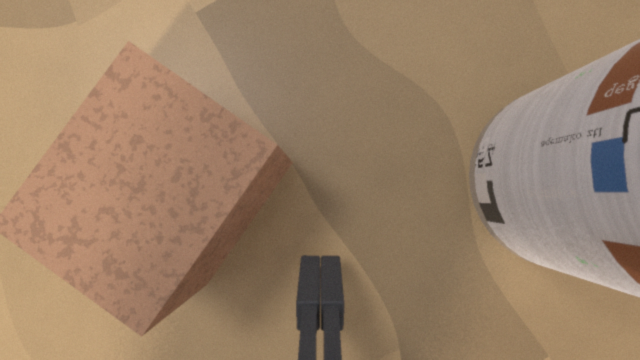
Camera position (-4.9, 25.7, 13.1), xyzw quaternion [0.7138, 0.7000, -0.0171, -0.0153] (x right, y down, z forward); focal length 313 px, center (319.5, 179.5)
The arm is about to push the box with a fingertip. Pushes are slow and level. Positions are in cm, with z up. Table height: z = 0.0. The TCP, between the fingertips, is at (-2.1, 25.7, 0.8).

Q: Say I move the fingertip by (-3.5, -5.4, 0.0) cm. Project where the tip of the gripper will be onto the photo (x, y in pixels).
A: (182, 181)

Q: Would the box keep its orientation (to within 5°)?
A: Yes.
